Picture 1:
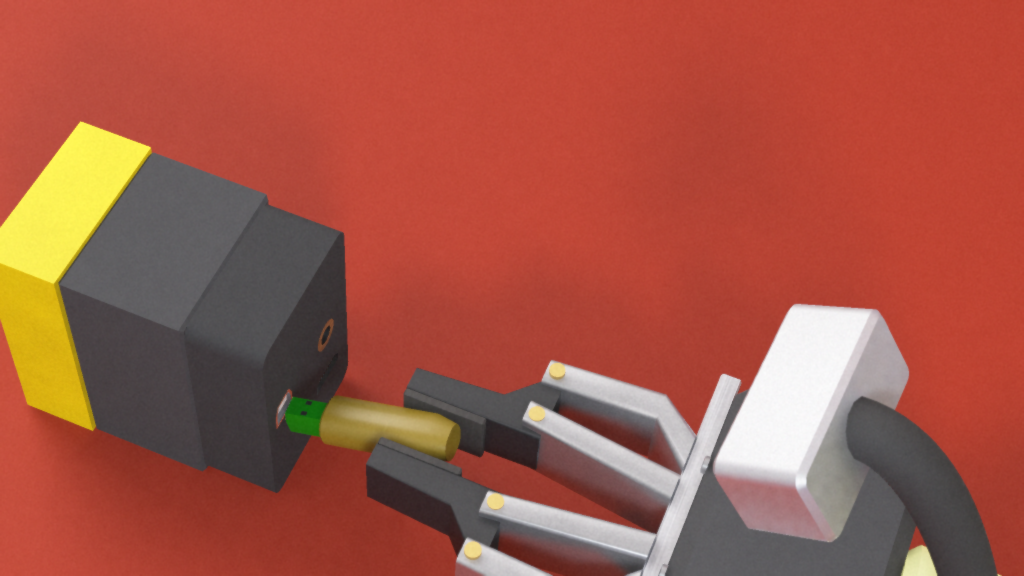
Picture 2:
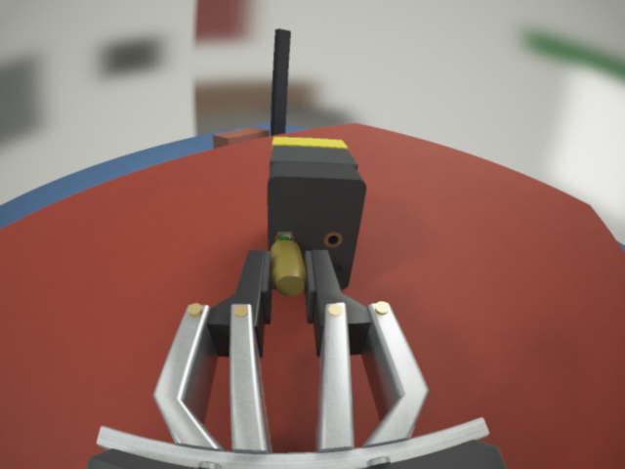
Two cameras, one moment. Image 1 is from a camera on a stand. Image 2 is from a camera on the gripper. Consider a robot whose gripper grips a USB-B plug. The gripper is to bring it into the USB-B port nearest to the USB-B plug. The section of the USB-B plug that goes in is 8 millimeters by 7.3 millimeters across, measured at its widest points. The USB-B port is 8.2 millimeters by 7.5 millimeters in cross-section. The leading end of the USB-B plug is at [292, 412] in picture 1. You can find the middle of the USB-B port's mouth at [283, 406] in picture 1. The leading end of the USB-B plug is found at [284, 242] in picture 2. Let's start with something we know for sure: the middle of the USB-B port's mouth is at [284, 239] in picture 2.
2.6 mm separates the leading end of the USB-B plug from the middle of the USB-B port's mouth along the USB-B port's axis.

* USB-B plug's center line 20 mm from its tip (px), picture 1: [355, 424]
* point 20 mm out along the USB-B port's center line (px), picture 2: [284, 261]
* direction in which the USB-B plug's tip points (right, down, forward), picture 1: [-0.93, -0.14, 0.35]

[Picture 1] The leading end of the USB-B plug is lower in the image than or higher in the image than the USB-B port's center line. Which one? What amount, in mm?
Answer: 0.5 mm lower
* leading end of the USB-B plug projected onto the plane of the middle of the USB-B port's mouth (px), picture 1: [283, 408]

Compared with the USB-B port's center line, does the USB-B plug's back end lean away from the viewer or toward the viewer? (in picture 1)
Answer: toward
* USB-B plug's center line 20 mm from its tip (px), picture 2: [286, 256]
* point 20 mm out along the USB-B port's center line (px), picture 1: [348, 432]
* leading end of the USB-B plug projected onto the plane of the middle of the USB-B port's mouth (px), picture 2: [284, 240]
